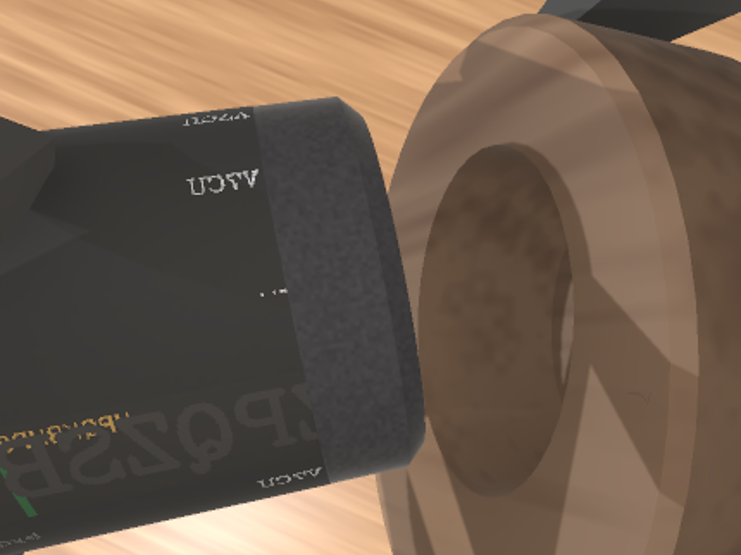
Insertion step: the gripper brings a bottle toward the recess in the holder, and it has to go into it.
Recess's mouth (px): (482, 322)
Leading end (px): (389, 283)
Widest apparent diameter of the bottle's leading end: 334 px
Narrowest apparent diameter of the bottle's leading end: 28 px
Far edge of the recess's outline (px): (417, 317)
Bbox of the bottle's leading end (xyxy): [356, 115, 425, 443]
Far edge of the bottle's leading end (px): (376, 277)
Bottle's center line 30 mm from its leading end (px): (84, 335)
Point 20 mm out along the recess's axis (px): (309, 317)
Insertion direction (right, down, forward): [0.86, 0.00, 0.50]
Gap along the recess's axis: 12.2 mm
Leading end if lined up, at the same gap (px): (381, 319)
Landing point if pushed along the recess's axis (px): (492, 288)
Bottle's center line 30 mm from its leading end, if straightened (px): (67, 267)
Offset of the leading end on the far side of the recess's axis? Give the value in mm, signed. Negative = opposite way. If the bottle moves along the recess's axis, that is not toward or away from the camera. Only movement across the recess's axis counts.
-2.3
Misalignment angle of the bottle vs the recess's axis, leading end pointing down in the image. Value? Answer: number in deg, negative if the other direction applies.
-12.2
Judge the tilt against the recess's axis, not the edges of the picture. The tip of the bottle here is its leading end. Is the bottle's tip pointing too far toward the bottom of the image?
No
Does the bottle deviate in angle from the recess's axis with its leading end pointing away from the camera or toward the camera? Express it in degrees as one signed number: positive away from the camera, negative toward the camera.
-15.2
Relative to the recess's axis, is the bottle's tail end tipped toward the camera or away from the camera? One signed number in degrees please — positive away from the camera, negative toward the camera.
15.2
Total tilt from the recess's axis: 19.4 degrees
